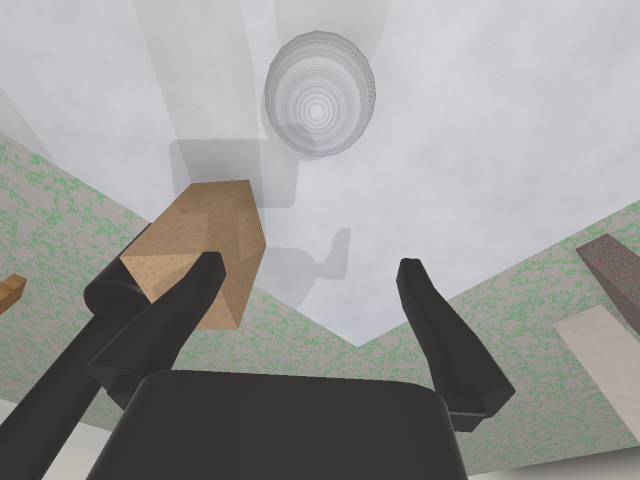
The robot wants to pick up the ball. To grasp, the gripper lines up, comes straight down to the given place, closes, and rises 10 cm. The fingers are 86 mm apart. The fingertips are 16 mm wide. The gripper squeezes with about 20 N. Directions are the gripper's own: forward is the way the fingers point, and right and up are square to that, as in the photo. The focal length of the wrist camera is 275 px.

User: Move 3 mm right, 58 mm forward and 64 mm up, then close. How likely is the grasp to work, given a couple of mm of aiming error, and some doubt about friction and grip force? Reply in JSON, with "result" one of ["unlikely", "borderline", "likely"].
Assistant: {"result": "borderline"}
